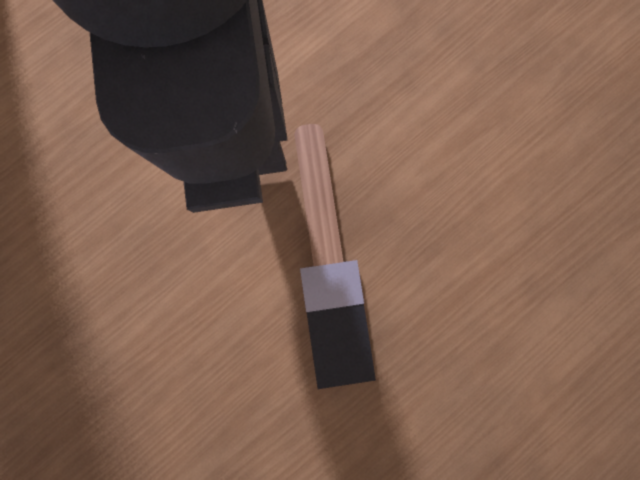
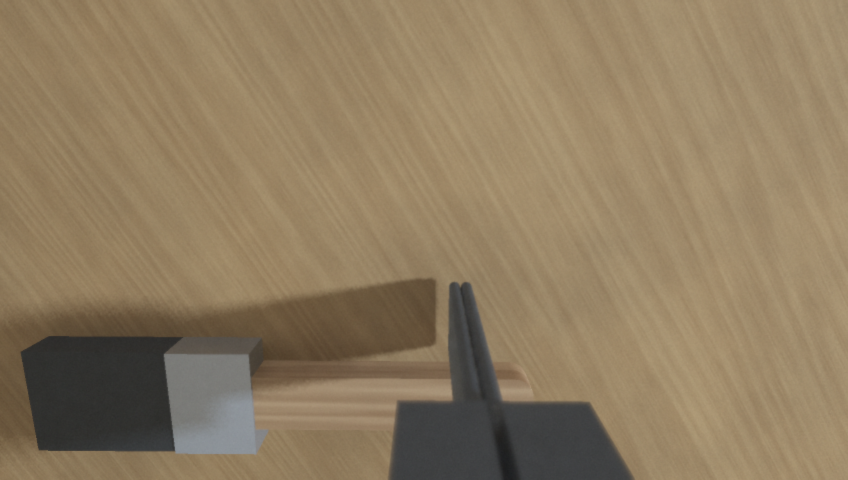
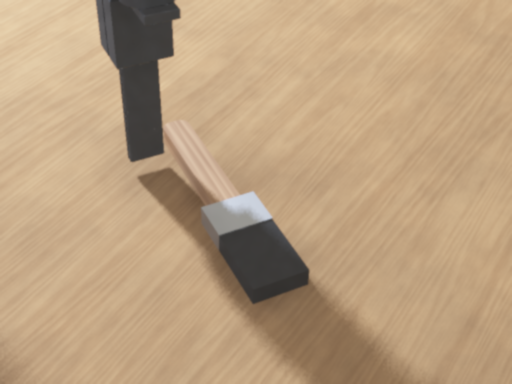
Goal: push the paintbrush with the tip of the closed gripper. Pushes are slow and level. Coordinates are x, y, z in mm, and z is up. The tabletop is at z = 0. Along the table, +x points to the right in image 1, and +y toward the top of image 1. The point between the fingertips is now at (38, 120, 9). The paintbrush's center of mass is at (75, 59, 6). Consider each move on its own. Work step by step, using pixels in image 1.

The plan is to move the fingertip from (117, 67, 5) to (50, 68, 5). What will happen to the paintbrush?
Center of mass: (328, 267)
Path: (395, 253) to (287, 252)
Looking along the push, its line passes 9 mm right of the center of mass.
Pushing on the right turns it counterclockwise.
Answer: It slides, and turns counterclockwise by about 30° (seen from above).

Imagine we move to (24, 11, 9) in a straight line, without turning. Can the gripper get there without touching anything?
Path of the gripper's tip: (268, 168) to (243, 346)
Height above the table: 9 mm to 9 mm
Nothing is in the way.
Answer: Yes.
